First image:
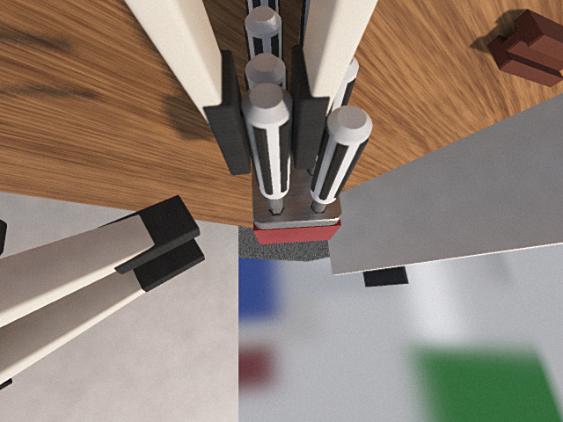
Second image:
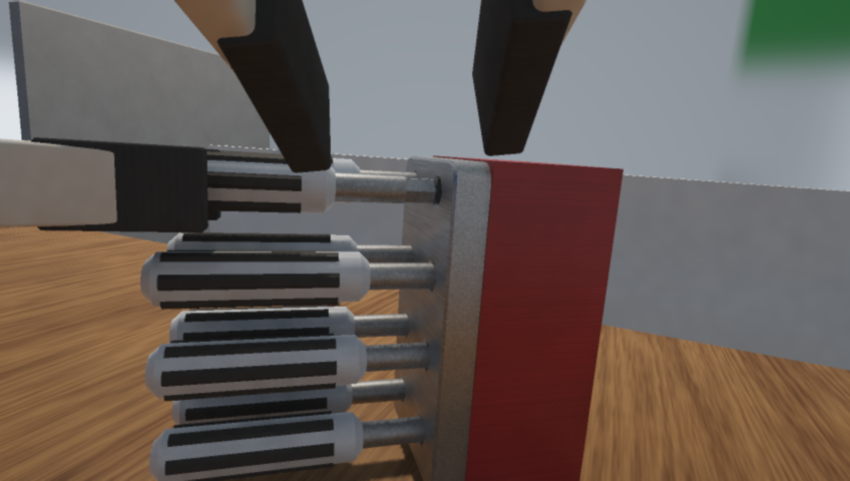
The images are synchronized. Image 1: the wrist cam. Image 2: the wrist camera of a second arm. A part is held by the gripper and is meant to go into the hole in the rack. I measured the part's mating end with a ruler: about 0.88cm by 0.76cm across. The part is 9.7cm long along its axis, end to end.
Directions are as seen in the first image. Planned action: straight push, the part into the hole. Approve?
Yes. It's lined up and straight, so slide it straight in.
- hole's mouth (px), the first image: (276, 208)
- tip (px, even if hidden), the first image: (276, 208)
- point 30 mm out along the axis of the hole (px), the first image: (274, 190)
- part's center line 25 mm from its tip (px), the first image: (274, 193)
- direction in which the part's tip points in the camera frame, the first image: [0.01, 0.34, 0.94]
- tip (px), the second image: (433, 191)
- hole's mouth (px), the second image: (436, 191)
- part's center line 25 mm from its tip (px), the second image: (357, 188)
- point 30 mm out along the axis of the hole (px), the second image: (344, 187)
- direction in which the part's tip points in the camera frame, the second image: [0.96, 0.01, 0.28]
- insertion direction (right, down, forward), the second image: [0.96, 0.01, 0.28]
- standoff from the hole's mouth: 1.2 mm
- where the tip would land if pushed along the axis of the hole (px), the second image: (436, 191)
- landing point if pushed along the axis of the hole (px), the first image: (276, 208)
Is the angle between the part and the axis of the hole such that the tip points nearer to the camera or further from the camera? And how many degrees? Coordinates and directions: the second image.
0°
